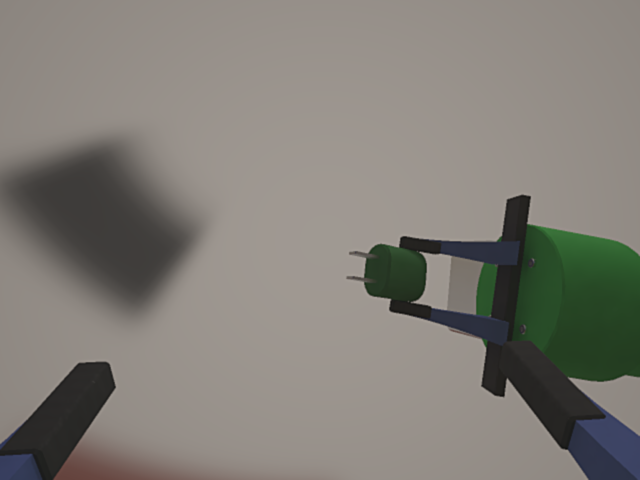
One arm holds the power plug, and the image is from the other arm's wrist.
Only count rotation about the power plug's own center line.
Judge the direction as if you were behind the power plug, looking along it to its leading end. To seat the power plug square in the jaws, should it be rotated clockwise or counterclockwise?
counterclockwise
